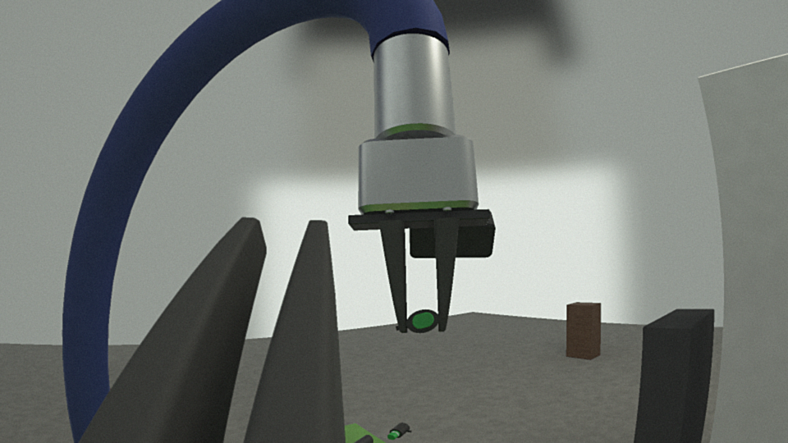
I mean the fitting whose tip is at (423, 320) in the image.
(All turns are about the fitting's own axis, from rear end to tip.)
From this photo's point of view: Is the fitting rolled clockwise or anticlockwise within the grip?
Anticlockwise

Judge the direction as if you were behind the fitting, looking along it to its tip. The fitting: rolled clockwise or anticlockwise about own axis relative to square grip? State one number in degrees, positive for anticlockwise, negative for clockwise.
-13.0

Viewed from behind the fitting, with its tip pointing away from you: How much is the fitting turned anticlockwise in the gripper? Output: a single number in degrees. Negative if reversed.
-13.0

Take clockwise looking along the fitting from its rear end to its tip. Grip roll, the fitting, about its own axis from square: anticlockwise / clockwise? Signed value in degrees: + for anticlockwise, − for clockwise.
-13.0
